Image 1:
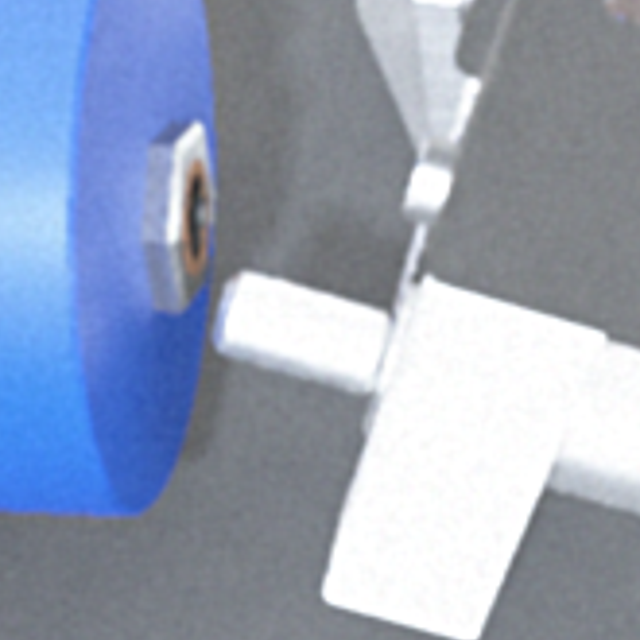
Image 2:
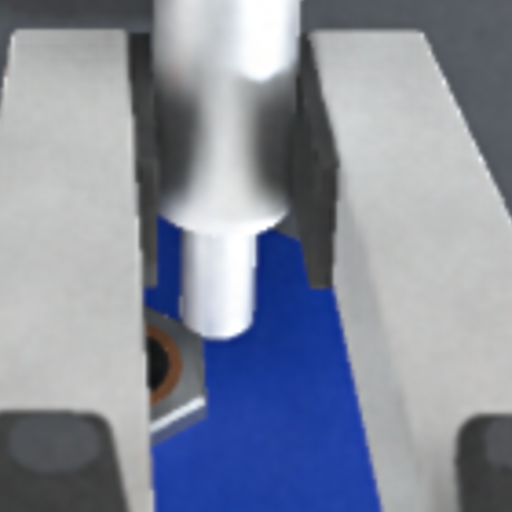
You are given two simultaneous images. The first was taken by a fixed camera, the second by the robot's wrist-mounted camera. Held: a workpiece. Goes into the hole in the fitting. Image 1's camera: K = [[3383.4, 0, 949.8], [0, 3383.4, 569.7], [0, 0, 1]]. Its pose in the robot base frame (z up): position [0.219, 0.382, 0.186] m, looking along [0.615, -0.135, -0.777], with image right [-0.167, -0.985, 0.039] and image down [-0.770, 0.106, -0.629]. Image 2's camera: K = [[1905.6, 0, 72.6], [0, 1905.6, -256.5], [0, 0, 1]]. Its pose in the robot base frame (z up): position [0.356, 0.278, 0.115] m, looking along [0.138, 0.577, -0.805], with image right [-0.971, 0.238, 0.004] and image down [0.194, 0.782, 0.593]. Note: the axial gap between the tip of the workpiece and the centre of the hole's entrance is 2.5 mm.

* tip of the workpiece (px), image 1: (220, 308)
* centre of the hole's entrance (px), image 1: (195, 217)
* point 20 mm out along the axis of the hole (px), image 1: (502, 231)
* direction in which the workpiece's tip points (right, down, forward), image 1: [-0.94, -0.27, -0.22]
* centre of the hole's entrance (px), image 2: (130, 364)
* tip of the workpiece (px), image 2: (215, 323)
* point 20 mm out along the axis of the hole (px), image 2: (123, 187)
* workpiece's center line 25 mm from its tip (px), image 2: (226, 23)
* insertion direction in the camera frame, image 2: [0.04, 0.80, 0.59]
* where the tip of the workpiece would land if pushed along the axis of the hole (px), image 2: (215, 343)
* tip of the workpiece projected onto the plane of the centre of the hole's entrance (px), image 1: (182, 306)

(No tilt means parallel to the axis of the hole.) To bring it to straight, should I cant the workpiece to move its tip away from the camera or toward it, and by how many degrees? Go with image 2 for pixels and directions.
Tip away from the camera, 18°

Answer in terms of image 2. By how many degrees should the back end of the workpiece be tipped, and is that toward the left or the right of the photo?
2°, toward the left.

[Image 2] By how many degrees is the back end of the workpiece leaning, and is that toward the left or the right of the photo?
2°, toward the right.

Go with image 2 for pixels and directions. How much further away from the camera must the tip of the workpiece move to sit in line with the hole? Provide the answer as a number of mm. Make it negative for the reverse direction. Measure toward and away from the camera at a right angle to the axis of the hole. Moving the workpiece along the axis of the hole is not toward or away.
-2

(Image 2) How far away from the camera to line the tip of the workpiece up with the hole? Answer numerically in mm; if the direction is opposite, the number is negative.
-2

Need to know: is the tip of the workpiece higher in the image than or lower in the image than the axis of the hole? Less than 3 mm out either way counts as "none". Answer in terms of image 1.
lower

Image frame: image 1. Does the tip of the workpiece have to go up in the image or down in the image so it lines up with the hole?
up
